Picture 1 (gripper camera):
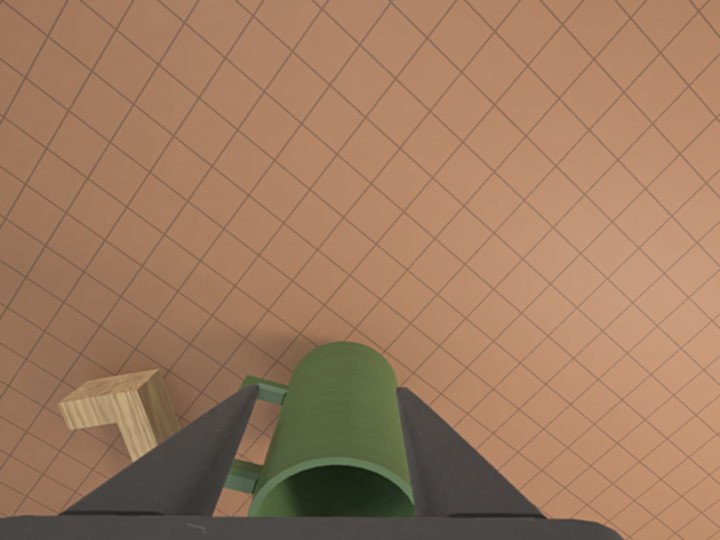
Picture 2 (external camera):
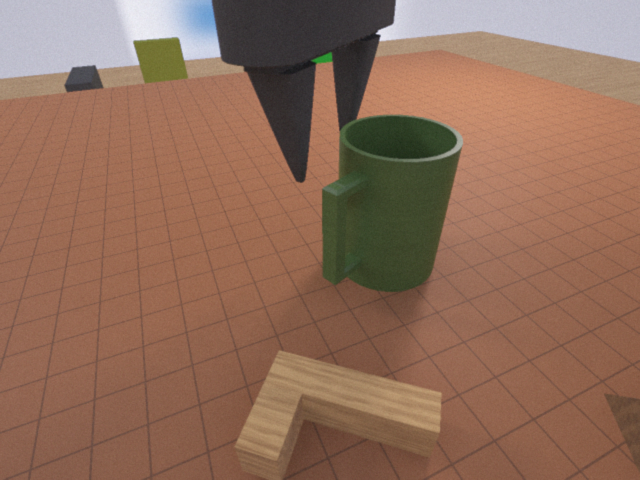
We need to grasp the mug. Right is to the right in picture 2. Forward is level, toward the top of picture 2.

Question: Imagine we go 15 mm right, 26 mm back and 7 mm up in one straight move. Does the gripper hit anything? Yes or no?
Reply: Yes
